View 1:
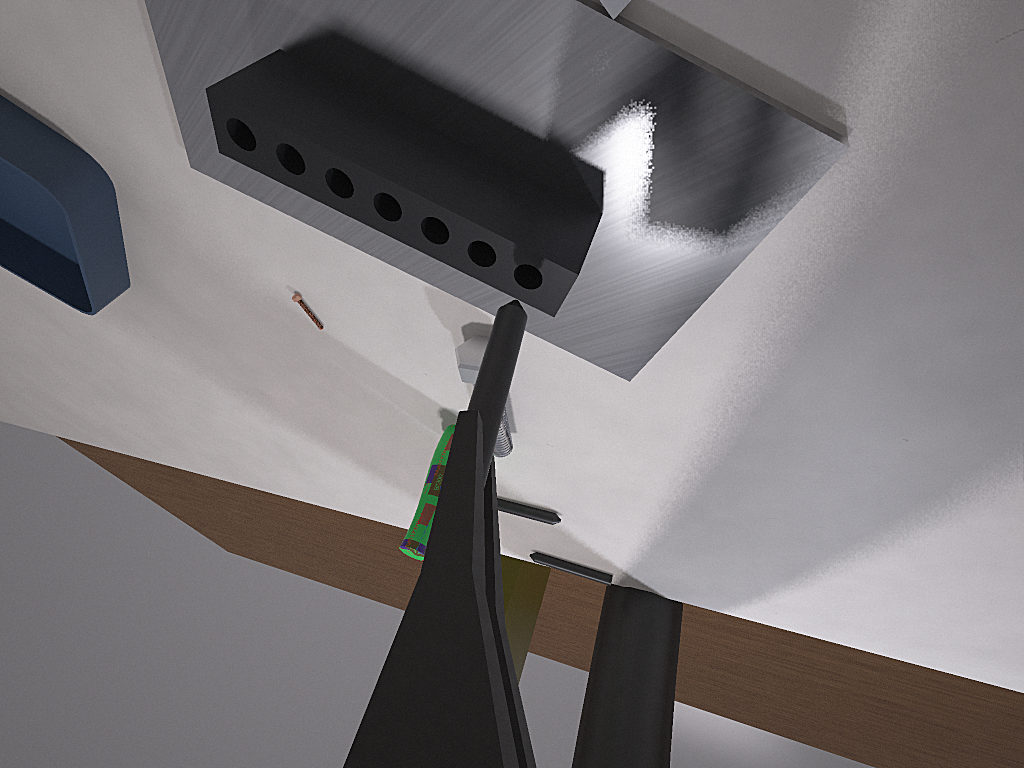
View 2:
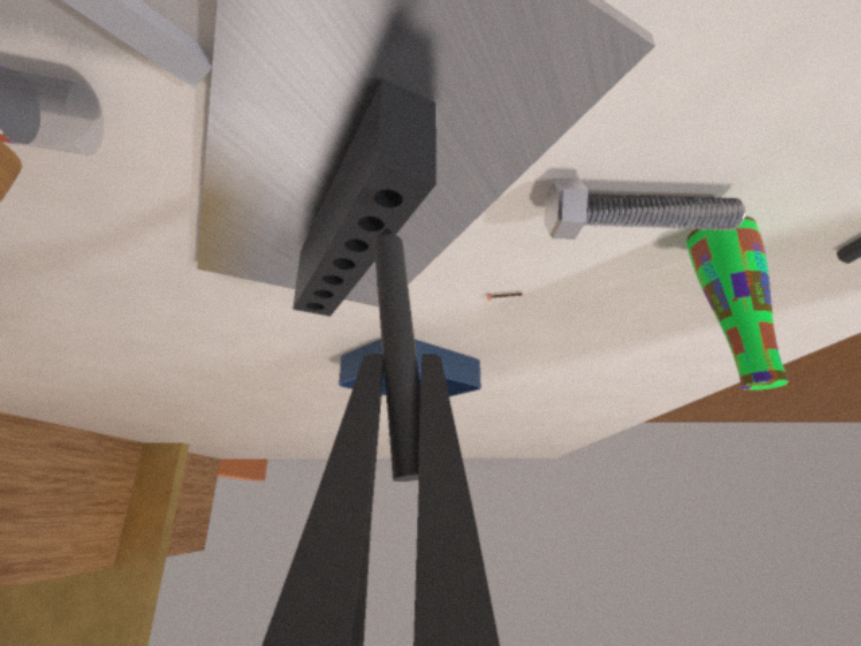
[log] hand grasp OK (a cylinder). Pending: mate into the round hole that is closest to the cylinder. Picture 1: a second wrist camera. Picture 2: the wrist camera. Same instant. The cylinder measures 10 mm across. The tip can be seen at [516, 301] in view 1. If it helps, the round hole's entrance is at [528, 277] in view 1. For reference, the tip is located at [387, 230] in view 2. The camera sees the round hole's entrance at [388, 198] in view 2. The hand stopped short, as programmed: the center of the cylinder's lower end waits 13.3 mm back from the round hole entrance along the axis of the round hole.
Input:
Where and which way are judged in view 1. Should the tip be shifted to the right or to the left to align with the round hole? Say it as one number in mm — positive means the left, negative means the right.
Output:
0.0
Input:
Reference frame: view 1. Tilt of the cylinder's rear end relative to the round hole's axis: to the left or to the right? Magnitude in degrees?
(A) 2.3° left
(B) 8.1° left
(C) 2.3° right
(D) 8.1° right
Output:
D
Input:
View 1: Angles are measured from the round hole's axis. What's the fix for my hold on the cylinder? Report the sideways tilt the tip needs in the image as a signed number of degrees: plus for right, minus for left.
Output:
8.1°
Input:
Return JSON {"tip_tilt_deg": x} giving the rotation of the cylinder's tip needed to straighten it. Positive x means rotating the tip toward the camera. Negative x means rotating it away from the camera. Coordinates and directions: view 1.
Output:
{"tip_tilt_deg": -3.9}
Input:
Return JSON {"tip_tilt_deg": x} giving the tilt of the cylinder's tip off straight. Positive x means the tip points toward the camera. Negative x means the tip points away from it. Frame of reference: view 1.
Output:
{"tip_tilt_deg": 3.9}
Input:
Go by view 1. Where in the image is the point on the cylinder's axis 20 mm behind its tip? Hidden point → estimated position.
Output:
[502, 350]
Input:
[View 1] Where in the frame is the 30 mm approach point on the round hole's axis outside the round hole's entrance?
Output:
[498, 336]
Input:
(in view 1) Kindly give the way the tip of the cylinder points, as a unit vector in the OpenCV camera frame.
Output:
[0.21, -0.83, 0.51]
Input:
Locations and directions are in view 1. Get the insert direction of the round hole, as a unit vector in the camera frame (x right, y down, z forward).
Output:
[0.32, -0.74, 0.59]
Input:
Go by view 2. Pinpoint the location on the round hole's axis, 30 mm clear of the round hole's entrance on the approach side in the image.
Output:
[385, 272]
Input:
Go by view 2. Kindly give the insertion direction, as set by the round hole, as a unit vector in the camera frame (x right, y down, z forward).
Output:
[0.00, -0.92, 0.38]
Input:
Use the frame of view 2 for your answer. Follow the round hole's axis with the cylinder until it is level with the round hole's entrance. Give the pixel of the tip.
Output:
[388, 198]
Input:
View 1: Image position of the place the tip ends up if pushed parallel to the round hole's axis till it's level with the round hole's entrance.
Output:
[528, 277]
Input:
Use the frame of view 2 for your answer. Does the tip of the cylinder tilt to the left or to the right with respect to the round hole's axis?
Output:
Left
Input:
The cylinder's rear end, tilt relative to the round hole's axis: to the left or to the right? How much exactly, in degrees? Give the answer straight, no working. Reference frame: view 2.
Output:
6.6° right
